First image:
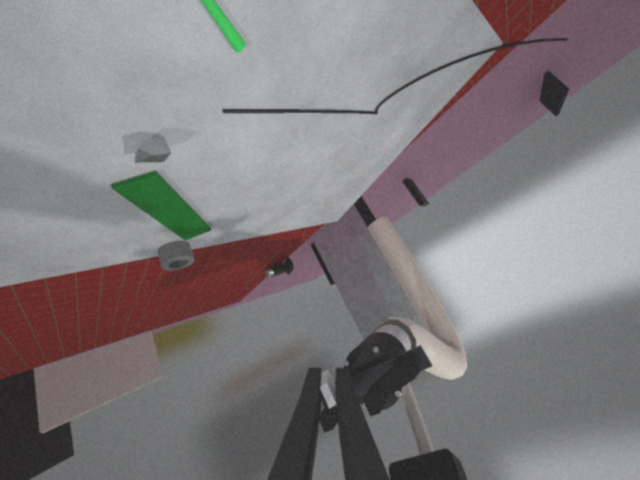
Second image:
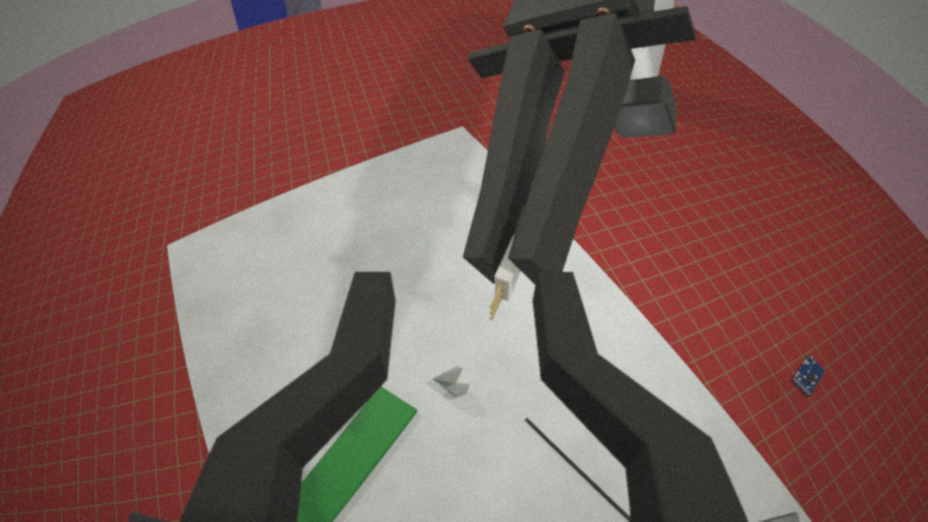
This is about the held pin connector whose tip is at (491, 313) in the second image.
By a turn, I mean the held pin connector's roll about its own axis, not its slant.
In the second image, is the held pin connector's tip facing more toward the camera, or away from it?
toward
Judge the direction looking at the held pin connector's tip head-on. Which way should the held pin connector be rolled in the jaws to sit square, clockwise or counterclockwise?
counterclockwise
